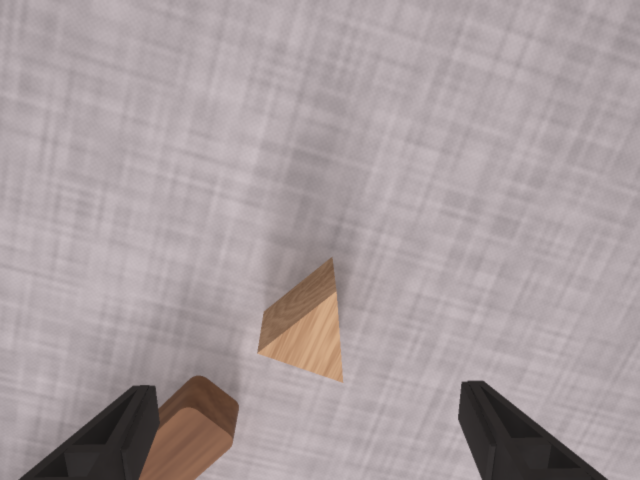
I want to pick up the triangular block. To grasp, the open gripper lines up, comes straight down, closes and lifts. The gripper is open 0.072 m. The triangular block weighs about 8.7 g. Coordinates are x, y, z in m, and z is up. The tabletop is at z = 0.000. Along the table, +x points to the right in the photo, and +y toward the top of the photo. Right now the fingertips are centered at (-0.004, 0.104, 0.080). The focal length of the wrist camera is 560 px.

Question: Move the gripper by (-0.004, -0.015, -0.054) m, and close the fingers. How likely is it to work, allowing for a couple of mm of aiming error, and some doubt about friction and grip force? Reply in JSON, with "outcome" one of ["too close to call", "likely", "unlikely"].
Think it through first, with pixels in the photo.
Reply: Open fingertips: (190, 343) and (402, 340)
Their height above the table: 0.026 m
Way in: clear.
The fingers overlap it by 0.004 m from their tips.
Width at the pads: 0.027 m
Once gripped, the pads press on it head-on.
Weight: about 8.7 g
Center of mass: (311, 321), 0.004 m horizontally from the middle of where it's gripped
The pads can hold that.
Answer: {"outcome": "likely"}

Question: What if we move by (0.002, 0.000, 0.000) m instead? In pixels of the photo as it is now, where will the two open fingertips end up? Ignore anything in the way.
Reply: (165, 404) and (465, 399)

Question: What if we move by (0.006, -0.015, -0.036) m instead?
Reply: (212, 372) and (445, 369)

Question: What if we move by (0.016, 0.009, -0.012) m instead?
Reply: (229, 343) and (510, 340)
